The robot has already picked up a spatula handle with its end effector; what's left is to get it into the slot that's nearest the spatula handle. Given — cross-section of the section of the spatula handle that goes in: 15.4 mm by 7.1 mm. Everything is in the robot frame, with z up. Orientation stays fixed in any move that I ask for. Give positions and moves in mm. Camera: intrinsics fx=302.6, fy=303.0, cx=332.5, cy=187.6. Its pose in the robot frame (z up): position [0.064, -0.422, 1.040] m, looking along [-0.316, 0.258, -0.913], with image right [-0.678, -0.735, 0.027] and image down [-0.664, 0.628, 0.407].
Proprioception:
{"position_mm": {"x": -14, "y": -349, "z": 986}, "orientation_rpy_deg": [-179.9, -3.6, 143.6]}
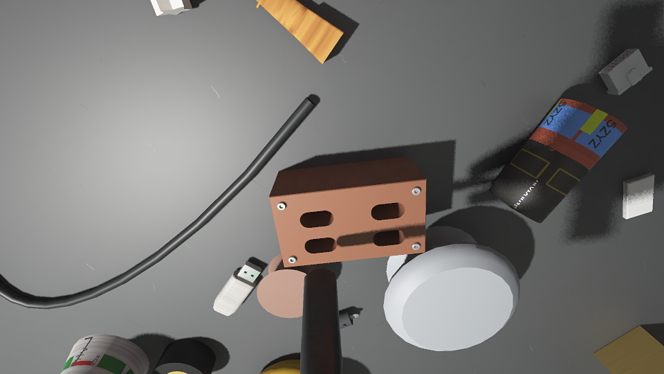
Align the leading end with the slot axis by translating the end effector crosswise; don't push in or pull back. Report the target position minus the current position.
{"x": 1, "y": -1, "z": 0}
